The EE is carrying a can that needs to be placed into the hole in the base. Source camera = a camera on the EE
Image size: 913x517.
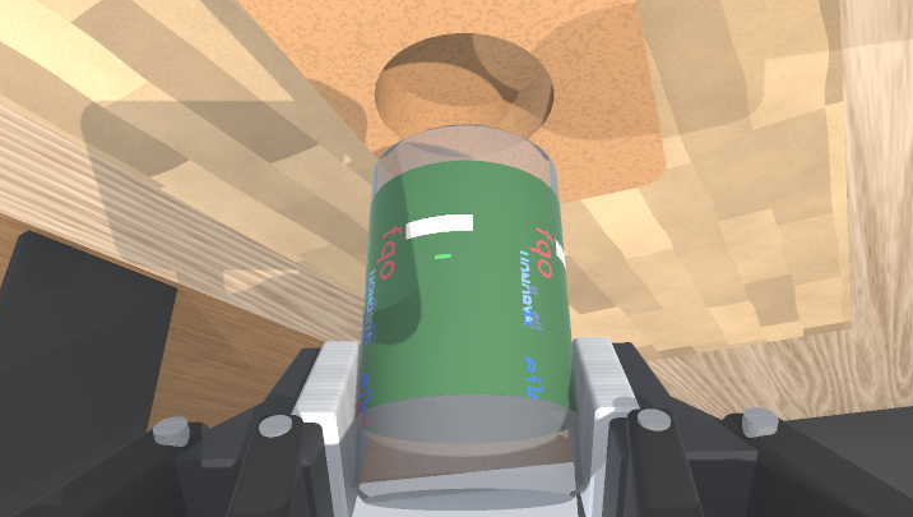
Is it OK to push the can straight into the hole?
Yes. It's lined up and straight, so push it straight in.
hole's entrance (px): (464, 103)
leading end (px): (464, 177)
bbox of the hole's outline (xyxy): [375, 33, 553, 157]
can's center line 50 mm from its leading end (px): (467, 407)
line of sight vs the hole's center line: 49 deg
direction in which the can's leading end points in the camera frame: [-0.01, -0.90, 0.43]
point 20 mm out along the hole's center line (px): (464, 175)
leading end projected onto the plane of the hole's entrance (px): (464, 103)
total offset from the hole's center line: 0.2 mm
